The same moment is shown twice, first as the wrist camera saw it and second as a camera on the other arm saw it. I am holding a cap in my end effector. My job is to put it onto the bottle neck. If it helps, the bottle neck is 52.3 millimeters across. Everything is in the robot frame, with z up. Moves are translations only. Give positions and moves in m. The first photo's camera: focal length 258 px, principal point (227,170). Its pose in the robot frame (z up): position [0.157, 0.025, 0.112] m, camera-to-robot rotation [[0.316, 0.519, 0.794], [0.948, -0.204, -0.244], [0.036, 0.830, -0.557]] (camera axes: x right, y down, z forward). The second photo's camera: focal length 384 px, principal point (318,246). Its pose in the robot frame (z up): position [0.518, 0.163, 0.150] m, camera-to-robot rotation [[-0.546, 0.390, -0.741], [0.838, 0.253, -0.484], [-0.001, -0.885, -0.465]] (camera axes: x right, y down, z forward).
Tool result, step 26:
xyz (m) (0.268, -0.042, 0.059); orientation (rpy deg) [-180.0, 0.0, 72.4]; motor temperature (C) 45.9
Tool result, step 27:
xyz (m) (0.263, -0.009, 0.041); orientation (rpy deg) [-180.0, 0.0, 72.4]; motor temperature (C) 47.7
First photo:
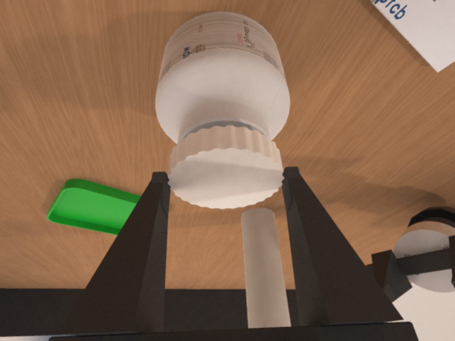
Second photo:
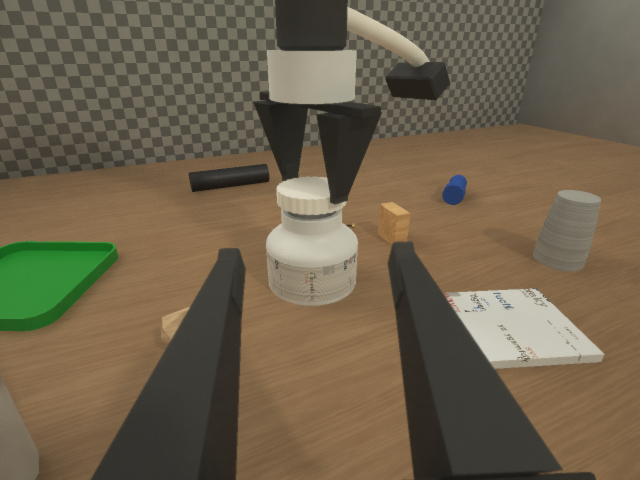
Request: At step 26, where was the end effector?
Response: (0.268, -0.042, 0.059)

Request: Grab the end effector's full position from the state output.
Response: (0.263, -0.009, 0.041)
